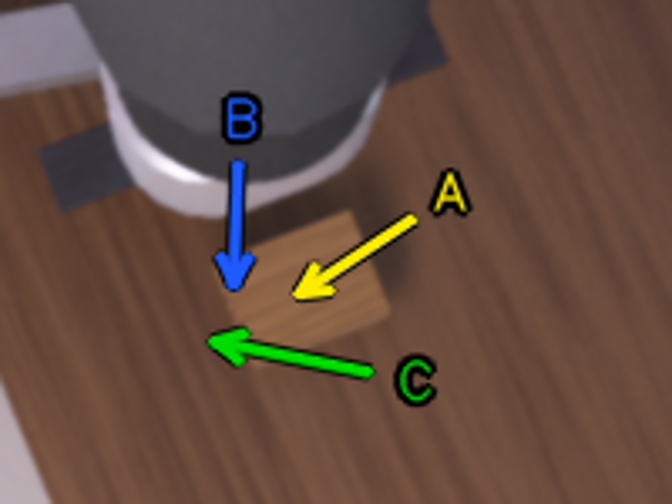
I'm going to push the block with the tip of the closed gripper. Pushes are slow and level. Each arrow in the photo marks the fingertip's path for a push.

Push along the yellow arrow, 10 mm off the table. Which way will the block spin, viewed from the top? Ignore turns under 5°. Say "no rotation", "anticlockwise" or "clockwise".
no rotation
